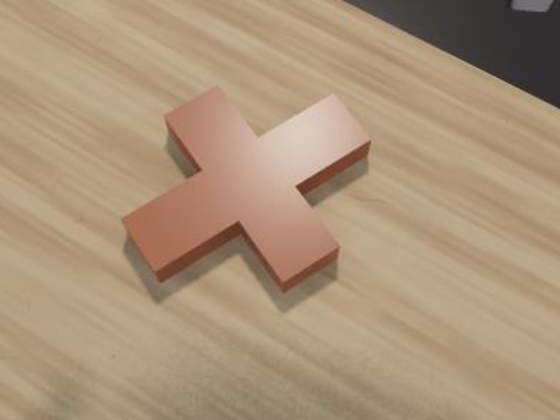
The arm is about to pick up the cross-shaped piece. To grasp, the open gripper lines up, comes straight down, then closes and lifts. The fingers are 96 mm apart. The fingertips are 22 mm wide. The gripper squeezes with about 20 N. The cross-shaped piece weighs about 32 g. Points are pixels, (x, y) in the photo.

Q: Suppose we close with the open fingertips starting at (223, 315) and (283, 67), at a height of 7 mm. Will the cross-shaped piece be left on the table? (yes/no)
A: no
